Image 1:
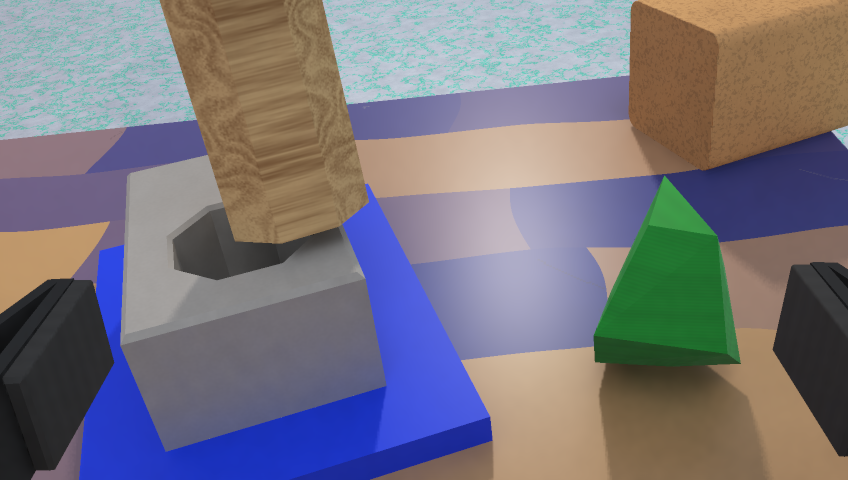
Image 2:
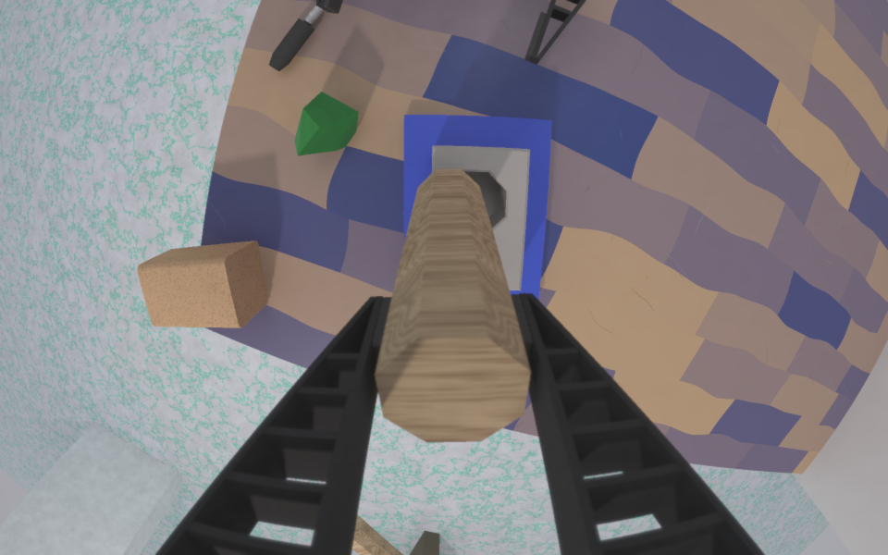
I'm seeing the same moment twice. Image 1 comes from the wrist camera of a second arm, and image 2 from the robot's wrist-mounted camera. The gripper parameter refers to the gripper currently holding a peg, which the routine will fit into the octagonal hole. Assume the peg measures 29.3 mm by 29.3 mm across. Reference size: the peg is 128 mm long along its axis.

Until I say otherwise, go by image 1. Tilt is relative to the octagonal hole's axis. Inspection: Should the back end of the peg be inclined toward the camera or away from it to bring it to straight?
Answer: The back end should be inclined 9° toward the camera.
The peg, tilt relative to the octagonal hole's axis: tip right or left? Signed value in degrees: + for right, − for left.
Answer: +1
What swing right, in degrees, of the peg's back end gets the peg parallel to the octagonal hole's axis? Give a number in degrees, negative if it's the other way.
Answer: +1
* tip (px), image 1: x=298, y=212
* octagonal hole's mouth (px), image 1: x=242, y=232
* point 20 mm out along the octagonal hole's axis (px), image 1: x=218, y=151
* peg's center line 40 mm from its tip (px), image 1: x=248, y=28
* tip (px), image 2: x=448, y=198
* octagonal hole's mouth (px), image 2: x=475, y=202
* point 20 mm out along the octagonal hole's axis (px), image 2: x=477, y=209
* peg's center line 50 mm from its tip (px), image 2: x=449, y=239
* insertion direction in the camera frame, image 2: [0.02, -0.33, 0.94]
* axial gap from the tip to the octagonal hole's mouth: 2.6 mm
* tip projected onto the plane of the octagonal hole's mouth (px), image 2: x=449, y=198
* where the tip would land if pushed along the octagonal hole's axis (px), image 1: x=301, y=222
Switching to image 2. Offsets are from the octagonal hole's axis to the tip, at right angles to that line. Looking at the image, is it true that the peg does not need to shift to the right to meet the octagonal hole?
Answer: No
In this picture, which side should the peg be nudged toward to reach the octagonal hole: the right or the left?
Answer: It should be nudged toward the right.
